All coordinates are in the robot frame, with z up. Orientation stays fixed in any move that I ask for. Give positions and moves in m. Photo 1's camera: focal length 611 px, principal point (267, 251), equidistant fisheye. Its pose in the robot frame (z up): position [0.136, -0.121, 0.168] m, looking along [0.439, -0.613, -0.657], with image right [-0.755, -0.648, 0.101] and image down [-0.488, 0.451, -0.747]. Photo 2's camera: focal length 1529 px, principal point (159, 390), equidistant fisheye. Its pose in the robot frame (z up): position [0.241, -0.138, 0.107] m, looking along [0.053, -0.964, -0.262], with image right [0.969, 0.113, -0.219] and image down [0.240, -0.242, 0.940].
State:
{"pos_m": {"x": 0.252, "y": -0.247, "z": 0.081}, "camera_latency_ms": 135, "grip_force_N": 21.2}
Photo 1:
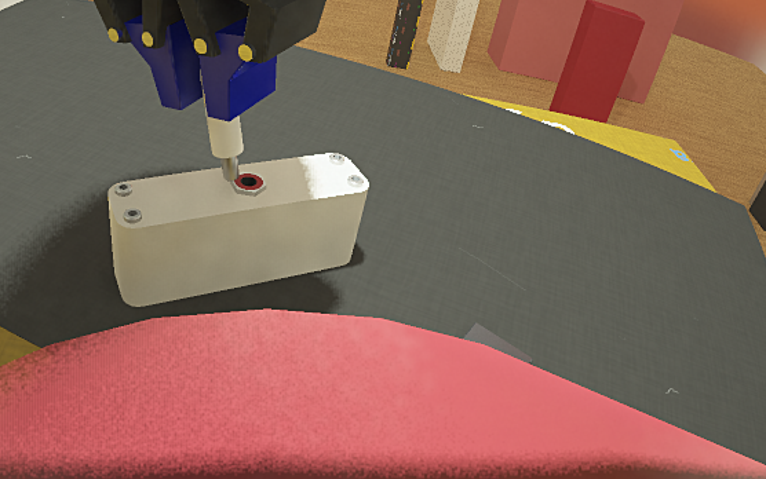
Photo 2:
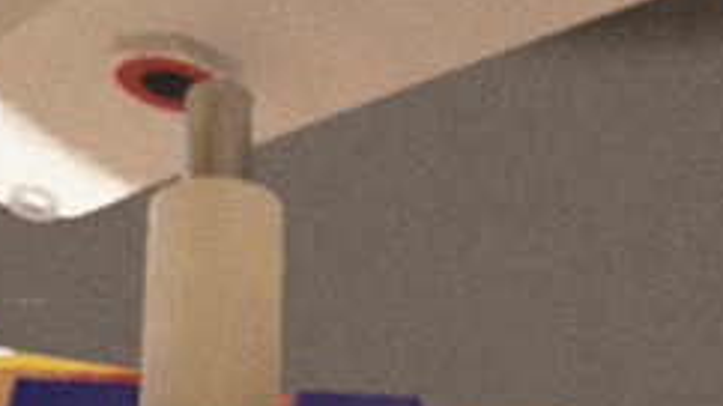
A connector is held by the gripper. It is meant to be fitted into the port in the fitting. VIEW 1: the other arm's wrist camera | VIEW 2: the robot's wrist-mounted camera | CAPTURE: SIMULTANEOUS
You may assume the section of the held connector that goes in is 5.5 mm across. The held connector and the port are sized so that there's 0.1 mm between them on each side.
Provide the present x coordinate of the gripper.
0.252 m
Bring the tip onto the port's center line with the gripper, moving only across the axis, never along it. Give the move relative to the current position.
{"x": -0.004, "y": -0.005, "z": 0.000}
